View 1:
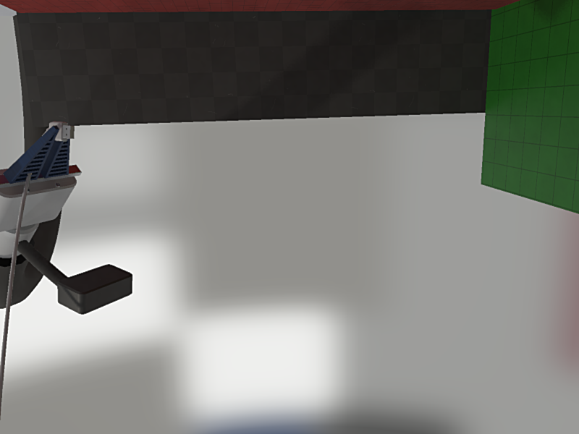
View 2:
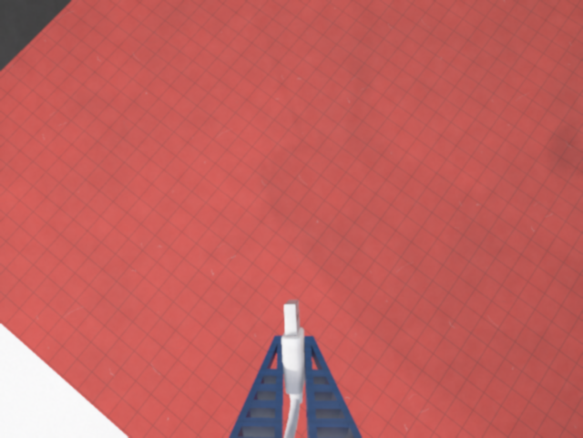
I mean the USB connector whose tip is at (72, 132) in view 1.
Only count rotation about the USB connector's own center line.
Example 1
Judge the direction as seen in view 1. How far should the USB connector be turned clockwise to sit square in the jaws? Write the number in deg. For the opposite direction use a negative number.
-9
